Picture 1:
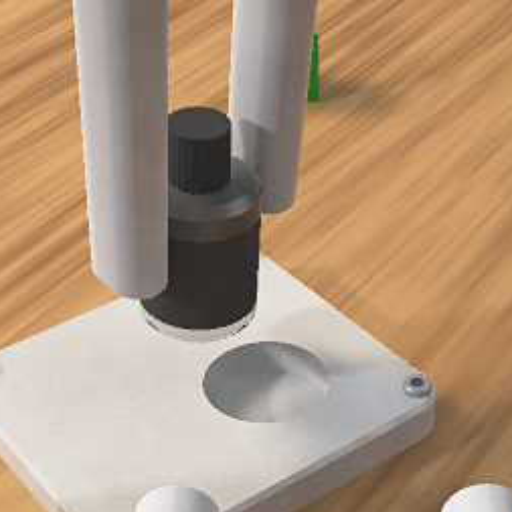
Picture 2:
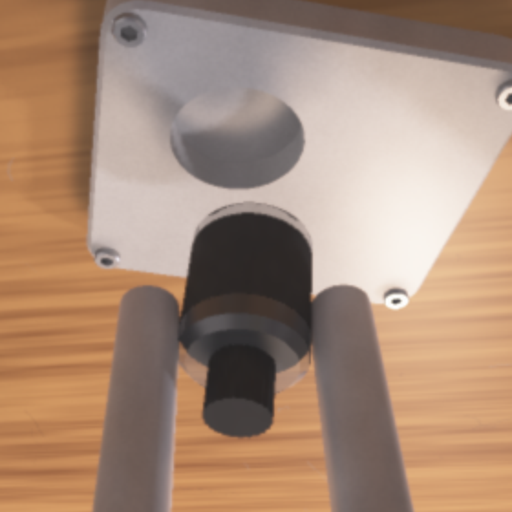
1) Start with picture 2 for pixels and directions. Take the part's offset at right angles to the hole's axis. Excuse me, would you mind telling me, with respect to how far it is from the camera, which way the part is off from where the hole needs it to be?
Too far from the camera

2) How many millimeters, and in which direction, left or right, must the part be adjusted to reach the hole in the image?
3.9 mm, left

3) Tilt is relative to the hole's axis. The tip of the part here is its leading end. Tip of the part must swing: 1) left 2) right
1

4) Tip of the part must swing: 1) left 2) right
1

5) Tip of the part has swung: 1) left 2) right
2

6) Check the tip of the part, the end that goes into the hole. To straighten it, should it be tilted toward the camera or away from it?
Toward the camera
